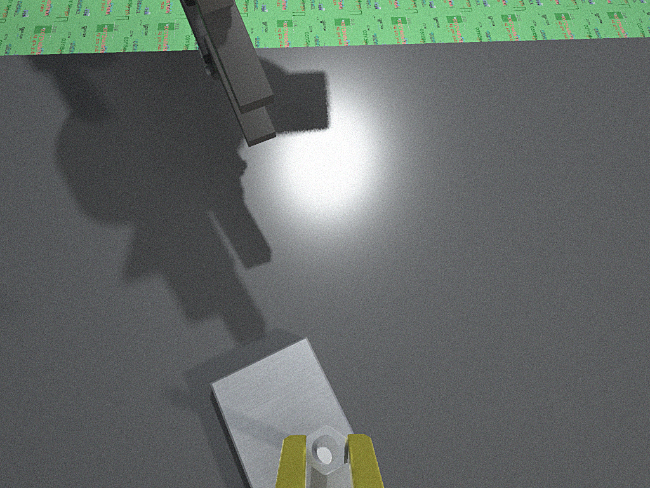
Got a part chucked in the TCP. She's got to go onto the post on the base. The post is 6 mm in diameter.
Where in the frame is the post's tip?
x=322, y=456
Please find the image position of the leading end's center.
x=329, y=449
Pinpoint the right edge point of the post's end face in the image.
x=331, y=456
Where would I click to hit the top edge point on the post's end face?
x=322, y=446
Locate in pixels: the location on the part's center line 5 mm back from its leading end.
x=324, y=449
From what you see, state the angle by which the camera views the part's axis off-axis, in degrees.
12
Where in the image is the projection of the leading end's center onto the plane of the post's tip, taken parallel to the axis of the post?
x=323, y=451
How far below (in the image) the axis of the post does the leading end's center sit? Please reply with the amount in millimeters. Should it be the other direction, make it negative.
-2
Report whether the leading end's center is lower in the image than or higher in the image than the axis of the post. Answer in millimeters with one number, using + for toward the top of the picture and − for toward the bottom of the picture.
2
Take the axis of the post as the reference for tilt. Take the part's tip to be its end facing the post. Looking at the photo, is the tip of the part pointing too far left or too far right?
It's pointing too far right.
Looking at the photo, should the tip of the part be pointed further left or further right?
It should be pointed further left.
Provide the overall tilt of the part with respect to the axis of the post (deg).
15
